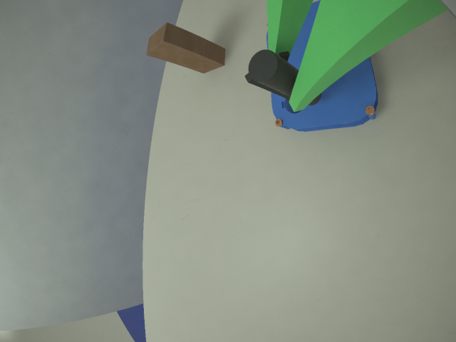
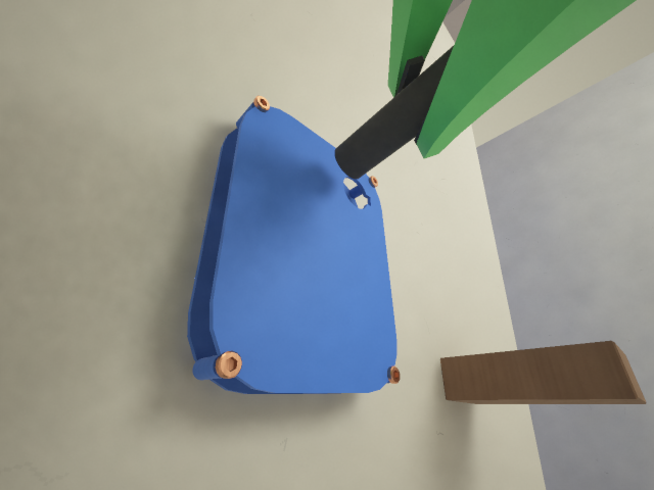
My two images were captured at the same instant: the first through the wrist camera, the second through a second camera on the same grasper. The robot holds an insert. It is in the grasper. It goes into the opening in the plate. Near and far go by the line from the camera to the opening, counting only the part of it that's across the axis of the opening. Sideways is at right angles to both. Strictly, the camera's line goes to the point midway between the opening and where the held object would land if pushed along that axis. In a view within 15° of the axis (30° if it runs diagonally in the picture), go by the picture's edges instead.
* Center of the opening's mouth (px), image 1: x=294, y=102
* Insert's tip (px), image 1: x=310, y=94
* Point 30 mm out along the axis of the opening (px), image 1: x=270, y=88
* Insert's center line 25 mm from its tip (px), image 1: x=292, y=82
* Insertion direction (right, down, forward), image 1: [0.69, 0.00, 0.72]
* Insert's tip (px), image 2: x=347, y=163
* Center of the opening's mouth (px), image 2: x=355, y=192
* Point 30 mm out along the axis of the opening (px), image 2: x=418, y=155
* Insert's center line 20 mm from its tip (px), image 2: x=390, y=128
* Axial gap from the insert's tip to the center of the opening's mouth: 9.5 mm
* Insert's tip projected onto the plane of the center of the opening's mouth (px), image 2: x=329, y=175
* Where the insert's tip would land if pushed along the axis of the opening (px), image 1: x=316, y=98
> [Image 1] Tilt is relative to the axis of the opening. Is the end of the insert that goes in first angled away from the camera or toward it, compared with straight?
away
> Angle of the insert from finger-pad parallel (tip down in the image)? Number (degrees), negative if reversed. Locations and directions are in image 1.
0
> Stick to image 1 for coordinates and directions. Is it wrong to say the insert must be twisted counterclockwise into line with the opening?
Yes
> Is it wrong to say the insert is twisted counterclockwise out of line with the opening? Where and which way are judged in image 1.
No
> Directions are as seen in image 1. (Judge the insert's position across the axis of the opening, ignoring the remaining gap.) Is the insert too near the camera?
Yes
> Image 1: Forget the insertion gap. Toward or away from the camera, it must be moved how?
Away from the camera
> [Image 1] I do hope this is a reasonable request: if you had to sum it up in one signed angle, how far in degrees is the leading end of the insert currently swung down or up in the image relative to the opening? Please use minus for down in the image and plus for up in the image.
+2°
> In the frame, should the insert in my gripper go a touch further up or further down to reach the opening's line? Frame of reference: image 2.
down
